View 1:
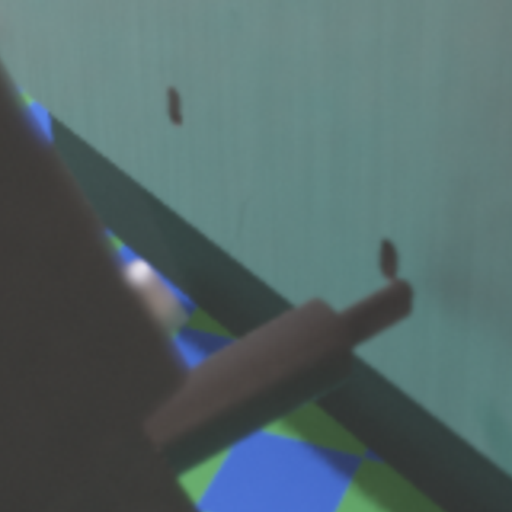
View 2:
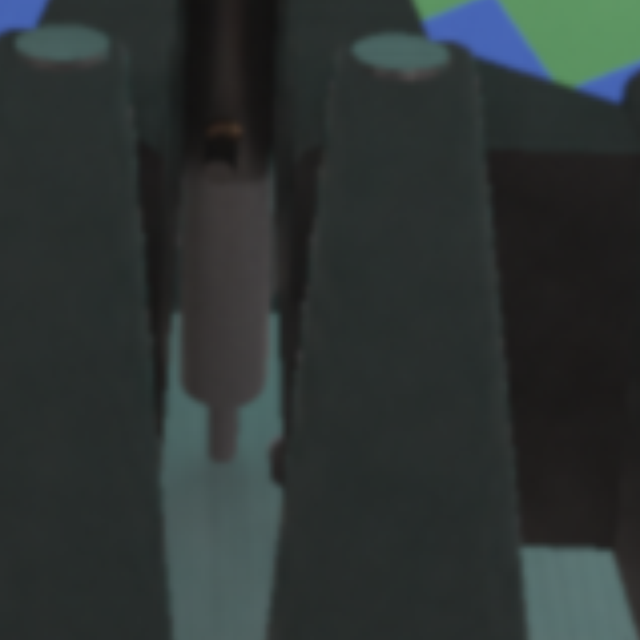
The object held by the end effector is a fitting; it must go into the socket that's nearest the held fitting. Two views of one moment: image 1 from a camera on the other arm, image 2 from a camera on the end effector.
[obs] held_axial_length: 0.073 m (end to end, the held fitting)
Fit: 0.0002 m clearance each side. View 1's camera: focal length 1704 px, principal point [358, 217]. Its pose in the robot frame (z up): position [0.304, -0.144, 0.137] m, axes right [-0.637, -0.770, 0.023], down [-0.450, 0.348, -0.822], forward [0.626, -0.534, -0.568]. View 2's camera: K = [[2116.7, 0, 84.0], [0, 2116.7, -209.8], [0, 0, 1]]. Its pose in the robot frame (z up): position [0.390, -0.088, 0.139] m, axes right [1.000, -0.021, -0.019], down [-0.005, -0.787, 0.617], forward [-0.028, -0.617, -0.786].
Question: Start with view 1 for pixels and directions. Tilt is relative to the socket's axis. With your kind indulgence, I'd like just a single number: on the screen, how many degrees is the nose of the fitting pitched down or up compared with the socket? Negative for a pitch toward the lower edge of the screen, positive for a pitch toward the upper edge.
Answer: +3.1°

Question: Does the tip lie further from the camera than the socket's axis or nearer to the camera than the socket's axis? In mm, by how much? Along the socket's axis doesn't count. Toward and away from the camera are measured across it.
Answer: 3.2 mm nearer

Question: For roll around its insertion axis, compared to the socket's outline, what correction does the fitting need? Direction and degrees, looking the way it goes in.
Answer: Counterclockwise 7.7°

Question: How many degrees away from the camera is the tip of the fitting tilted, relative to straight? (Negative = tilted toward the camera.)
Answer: -2.7°

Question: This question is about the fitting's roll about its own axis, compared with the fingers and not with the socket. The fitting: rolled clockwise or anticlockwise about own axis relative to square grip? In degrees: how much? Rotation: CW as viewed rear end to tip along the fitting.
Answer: 4.9° clockwise
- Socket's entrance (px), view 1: [388, 260]
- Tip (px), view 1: [405, 296]
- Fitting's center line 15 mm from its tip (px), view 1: [275, 370]
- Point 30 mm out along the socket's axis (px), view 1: [119, 388]
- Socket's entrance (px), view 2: [285, 461]
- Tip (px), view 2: [223, 441]
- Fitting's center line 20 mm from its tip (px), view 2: [226, 257]
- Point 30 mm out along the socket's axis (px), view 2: [302, 202]
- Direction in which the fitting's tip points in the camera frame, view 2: [0.02, 0.83, 0.56]
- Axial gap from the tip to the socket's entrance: 2.1 mm
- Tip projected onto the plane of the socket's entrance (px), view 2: [222, 457]
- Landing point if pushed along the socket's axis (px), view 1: [422, 288]

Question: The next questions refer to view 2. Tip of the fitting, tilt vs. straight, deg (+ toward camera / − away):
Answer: 4.0°

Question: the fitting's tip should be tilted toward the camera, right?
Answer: no
